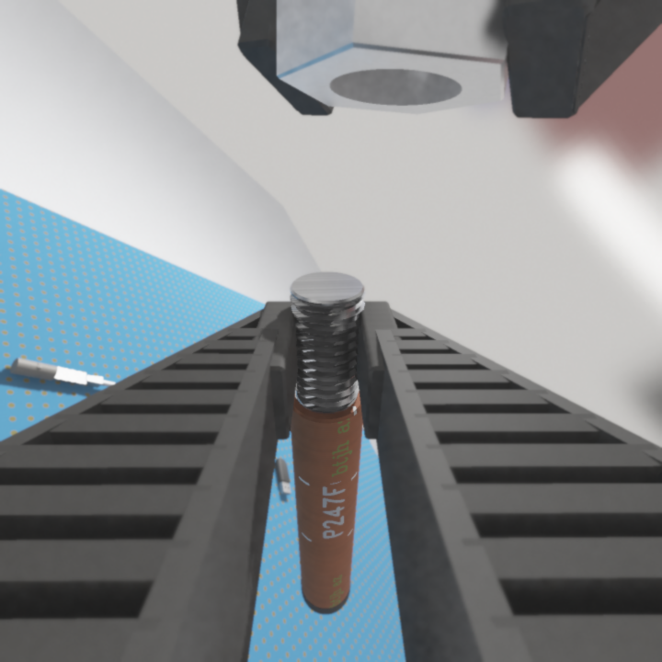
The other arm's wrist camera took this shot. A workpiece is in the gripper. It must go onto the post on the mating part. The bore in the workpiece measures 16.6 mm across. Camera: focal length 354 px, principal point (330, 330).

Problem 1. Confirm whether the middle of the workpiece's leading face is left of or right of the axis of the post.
Right

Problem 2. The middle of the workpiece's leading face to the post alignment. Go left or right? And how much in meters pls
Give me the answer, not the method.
Left, 0.0092 m

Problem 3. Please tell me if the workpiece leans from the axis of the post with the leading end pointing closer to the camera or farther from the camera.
Closer

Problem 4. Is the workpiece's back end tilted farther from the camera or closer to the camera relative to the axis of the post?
Farther

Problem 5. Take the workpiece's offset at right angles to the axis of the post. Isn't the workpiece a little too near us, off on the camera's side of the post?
Yes

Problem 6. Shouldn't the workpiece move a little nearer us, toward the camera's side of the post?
No
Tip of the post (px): (327, 284)
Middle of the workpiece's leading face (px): (394, 90)
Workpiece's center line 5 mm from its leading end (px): (399, 41)
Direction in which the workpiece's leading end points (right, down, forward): [-0.06, 0.93, 0.37]
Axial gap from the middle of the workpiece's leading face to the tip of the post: 0.0325 m
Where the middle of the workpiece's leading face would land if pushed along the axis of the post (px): (375, 314)
